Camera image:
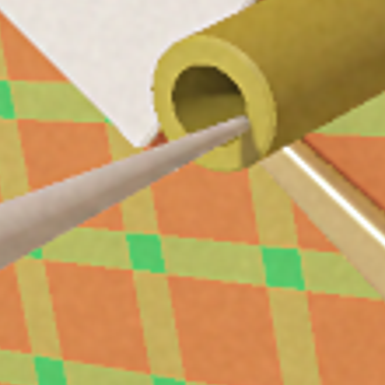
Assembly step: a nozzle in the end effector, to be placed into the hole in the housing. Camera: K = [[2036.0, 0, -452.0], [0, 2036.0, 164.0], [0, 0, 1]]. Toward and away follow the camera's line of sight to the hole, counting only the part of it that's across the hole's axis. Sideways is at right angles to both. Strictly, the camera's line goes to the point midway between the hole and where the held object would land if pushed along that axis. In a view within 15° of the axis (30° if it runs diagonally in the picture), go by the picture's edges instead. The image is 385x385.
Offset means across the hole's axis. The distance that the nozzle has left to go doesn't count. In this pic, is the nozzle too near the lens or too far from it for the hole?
Too near
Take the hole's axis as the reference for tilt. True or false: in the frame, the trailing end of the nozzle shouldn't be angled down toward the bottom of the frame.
False
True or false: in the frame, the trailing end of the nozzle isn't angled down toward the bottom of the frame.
True
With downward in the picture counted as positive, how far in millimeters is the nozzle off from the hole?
+2.6 mm
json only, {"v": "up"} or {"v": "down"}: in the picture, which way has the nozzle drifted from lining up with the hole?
{"v": "down"}
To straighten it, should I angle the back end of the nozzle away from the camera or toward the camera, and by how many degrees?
Away from the camera, 4 degrees
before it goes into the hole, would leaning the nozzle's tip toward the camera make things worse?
no
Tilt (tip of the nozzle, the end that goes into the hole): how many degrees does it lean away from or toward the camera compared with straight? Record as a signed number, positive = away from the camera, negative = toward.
4°
